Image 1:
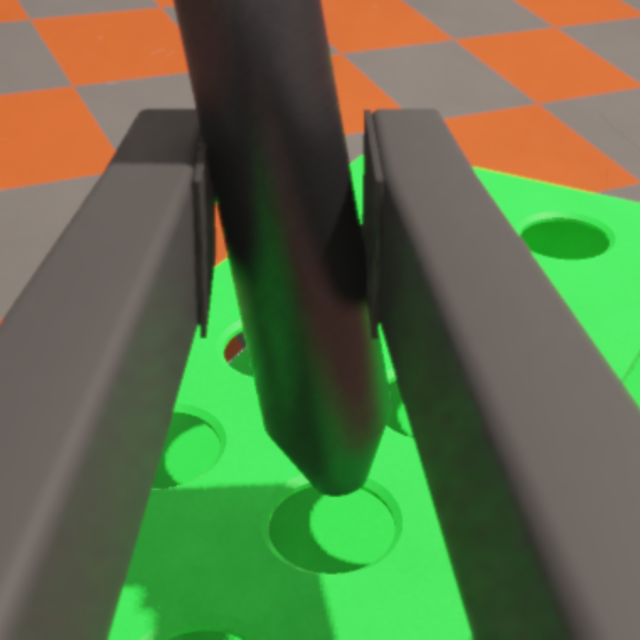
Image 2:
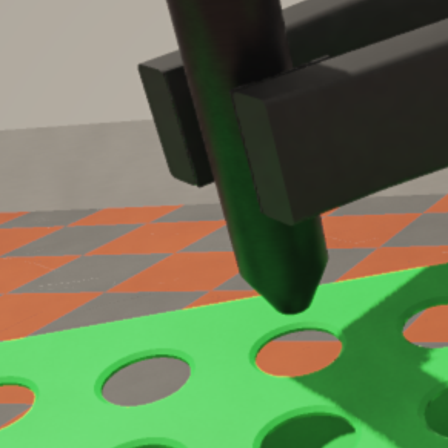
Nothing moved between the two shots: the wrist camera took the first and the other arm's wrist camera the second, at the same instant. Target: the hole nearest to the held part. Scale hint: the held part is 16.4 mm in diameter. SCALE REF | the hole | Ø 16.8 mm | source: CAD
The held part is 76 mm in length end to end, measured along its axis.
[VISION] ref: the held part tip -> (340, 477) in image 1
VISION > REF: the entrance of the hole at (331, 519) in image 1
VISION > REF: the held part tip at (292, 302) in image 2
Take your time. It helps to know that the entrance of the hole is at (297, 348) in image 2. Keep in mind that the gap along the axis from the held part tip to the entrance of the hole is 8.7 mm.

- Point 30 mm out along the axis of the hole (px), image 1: (321, 323)
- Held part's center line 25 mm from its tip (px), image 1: (306, 303)
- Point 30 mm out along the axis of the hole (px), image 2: (261, 207)
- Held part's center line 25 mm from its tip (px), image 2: (267, 190)
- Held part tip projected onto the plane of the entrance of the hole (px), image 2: (302, 340)
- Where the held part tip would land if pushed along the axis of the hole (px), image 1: (342, 531)

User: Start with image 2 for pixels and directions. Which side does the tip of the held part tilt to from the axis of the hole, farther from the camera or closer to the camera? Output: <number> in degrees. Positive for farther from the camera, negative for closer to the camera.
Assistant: +8

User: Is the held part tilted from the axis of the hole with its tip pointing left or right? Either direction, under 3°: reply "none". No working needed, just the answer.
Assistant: none

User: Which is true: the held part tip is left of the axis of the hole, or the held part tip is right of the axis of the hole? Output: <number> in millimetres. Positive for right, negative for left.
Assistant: +1.2

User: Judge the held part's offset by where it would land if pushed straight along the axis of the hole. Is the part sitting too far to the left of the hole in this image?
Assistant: No

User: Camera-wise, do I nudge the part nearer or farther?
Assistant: nearer
